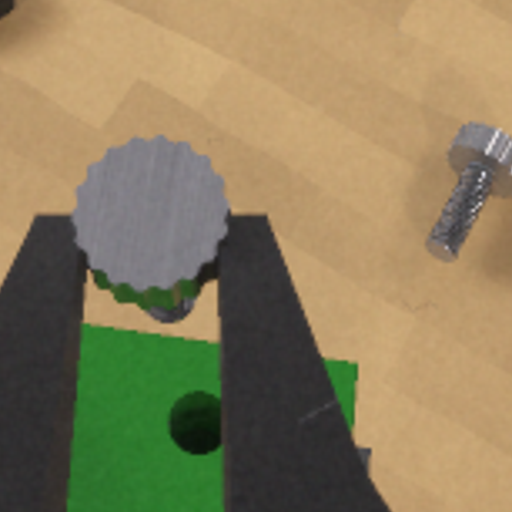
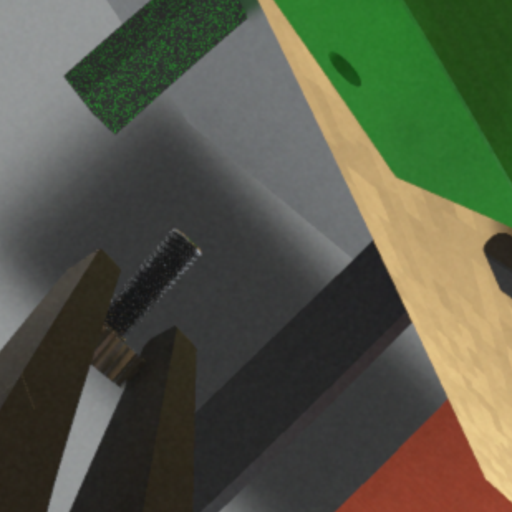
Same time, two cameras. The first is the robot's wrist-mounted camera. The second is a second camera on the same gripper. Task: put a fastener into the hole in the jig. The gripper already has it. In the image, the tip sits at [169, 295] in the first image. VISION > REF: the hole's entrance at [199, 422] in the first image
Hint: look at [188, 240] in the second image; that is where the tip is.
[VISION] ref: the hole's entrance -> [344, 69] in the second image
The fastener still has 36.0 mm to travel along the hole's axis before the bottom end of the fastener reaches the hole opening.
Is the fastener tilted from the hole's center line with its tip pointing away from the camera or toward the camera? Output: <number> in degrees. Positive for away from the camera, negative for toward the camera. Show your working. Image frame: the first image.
If it were straight, the fastener would be seen about 23° from end-on
It's seen about 18° from end-on
Its tail end leans 23 - 18 = 5° toward the camera, so its tip points away from the camera
So: 5
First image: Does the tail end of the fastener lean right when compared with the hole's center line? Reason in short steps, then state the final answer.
Tip at [169, 295]
20 mm back along its center line: [153, 223]
If it were straight, that would be at [166, 204]
The difference has a component of 13.5 px left
At about 10.85 px/mm, that's 13.5 / 10.85 = 1.2 mm
Its tail end leans asin(1.2 / 20) = 3° that way, so its tip points right
So: No
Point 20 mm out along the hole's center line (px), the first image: [199, 356]
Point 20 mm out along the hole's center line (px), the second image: [251, 153]
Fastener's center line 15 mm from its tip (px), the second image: [122, 315]
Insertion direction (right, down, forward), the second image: [0.71, -0.68, 0.17]
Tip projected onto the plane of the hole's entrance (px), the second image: [356, 84]
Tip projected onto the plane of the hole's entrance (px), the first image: [172, 423]
